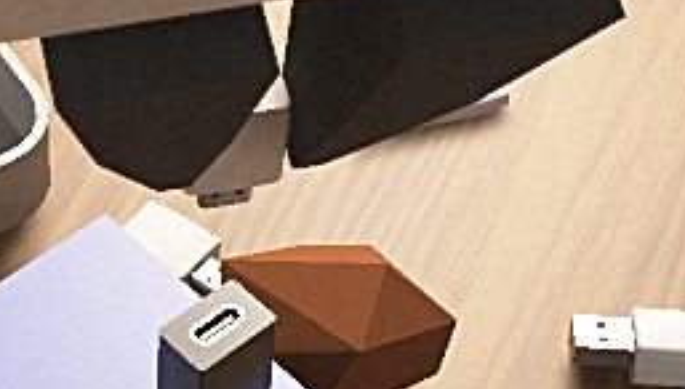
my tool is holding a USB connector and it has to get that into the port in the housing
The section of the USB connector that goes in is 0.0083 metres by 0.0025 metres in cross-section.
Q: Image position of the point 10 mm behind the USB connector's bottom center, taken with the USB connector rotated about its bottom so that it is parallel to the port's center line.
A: (225, 154)
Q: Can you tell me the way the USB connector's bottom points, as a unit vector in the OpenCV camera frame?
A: [-0.02, 0.67, 0.74]
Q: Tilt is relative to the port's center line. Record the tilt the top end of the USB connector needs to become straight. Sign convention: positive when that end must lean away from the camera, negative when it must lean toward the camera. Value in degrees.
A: 6°
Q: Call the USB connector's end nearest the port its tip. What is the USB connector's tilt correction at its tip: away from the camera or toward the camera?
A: The tip needs 6° toward the camera.
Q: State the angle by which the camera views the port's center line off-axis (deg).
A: 39 deg
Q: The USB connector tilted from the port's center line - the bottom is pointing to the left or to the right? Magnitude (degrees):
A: left, 3 deg
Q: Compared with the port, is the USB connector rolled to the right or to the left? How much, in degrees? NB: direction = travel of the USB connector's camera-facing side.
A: left, 28 deg
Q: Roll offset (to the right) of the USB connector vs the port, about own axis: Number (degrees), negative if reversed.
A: -28
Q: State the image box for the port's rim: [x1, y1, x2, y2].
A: [194, 307, 239, 341]
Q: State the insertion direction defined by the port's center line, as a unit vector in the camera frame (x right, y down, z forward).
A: [0.02, 0.75, 0.67]
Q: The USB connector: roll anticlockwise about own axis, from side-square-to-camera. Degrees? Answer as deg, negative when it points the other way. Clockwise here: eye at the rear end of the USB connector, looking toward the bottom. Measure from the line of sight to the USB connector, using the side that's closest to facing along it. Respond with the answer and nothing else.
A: 20
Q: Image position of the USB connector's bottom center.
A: (223, 200)
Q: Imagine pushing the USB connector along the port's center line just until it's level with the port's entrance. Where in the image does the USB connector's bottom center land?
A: (218, 324)
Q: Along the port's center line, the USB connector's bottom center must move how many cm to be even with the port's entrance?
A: 2.94 cm
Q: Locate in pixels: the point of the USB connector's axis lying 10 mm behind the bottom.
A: (228, 160)
